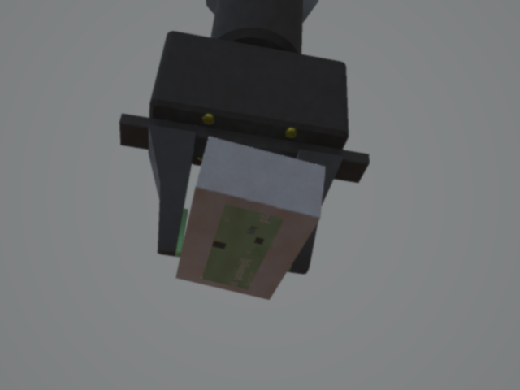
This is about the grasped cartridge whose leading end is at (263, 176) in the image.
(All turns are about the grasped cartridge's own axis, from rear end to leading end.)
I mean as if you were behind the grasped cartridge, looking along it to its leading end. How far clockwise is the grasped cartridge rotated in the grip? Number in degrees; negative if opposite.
-5

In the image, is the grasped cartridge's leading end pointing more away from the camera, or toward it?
toward

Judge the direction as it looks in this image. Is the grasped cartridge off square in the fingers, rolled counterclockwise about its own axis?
no
